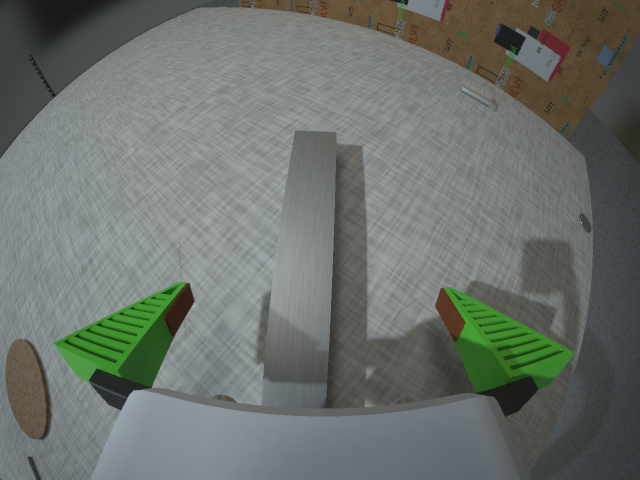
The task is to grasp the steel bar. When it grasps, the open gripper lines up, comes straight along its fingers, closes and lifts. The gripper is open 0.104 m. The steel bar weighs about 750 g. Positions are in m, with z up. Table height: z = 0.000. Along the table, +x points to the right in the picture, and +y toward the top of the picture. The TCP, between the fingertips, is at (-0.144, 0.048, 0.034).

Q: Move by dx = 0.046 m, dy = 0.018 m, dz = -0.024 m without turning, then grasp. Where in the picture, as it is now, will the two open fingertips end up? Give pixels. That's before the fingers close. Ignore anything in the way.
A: (303, 272) and (481, 271)

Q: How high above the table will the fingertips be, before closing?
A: 0.009 m

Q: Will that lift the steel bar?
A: No.
